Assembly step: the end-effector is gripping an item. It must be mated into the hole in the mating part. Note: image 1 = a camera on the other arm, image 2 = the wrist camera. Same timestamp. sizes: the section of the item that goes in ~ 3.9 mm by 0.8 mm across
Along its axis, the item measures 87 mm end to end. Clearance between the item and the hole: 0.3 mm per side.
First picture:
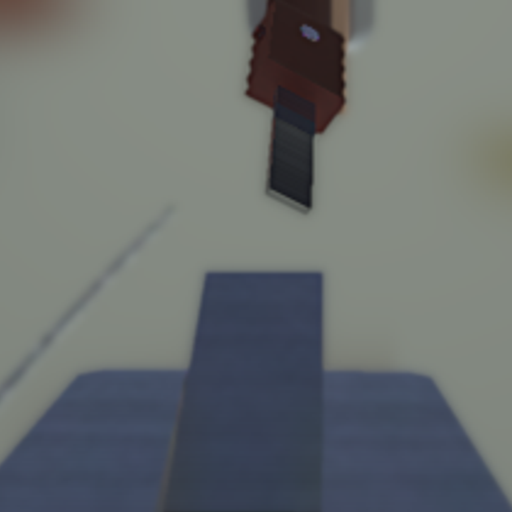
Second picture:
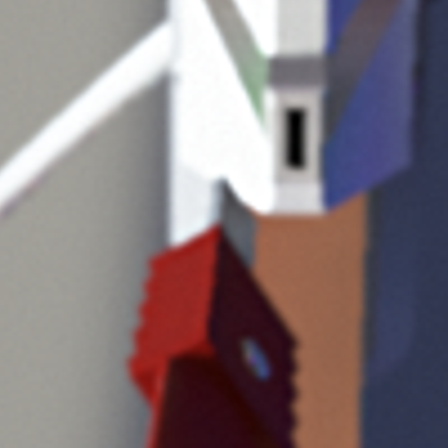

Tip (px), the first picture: (288, 202)
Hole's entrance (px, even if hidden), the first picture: (265, 291)
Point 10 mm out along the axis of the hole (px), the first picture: (274, 185)
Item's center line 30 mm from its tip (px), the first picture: (300, 13)
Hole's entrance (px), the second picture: (295, 138)
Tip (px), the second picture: (235, 198)
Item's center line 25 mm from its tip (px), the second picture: (213, 407)
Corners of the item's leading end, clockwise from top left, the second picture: (213, 176), (224, 170), (257, 220), (246, 226)
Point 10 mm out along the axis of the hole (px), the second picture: (294, 195)
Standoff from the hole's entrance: 12.5 mm
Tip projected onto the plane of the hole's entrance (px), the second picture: (243, 125)
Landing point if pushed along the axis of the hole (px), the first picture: (280, 336)
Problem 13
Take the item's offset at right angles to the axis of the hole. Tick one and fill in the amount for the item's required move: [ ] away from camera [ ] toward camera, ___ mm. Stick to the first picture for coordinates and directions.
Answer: Toward camera, 3.6 mm
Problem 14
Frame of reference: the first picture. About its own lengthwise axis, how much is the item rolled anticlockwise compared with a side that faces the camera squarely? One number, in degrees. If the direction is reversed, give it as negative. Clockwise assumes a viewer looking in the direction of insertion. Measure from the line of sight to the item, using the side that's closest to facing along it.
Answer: 28
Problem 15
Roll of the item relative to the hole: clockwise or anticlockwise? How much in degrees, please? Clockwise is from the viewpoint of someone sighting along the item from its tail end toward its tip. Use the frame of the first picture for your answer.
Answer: Anticlockwise, 32°
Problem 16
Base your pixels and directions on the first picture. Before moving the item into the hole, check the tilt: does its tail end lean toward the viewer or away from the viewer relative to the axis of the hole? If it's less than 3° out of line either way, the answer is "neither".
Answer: neither
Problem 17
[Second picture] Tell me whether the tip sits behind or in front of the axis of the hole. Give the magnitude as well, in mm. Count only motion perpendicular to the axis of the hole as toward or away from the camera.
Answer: In front, 0.7 mm
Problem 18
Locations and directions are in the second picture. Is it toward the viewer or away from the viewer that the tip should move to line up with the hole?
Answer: Away
